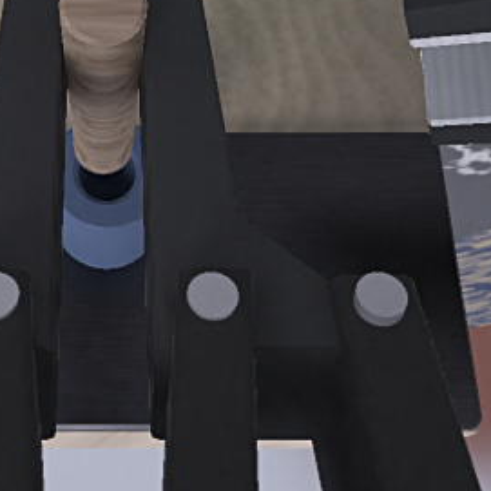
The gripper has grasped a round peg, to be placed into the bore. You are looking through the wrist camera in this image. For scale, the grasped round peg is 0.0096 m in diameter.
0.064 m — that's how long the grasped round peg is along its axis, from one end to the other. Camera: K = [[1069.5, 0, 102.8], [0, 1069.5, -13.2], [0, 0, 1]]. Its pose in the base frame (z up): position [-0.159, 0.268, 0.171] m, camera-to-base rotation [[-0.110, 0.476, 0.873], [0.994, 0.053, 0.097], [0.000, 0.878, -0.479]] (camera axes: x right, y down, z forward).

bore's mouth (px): (107, 171)
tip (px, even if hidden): (103, 145)
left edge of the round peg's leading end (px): (77, 145)
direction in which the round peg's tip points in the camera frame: [0.00, 0.38, 0.93]
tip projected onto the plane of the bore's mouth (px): (103, 171)
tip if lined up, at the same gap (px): (107, 145)

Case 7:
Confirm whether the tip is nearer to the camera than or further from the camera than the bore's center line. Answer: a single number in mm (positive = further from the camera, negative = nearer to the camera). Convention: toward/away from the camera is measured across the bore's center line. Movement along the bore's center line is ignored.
0.0

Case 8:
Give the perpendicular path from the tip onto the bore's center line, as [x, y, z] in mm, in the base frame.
[-0.1, 0.7, 0.0]

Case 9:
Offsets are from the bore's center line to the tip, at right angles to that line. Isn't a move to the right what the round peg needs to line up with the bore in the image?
Yes

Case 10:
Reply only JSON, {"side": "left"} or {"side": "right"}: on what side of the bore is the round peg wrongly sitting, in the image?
{"side": "left"}

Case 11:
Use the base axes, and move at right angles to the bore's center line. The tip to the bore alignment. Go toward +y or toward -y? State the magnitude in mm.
+y, 0.7 mm

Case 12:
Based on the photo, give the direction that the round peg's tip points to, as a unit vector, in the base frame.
[0.99, 0.11, -0.11]

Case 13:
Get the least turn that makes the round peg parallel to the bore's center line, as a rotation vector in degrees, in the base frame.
[1, -6, 0]

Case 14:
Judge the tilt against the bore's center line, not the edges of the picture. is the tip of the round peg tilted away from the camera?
yes

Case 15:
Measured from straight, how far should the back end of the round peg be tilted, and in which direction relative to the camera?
6°, away from the camera

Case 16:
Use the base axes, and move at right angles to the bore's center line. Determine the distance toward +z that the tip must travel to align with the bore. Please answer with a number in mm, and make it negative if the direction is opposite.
0.0
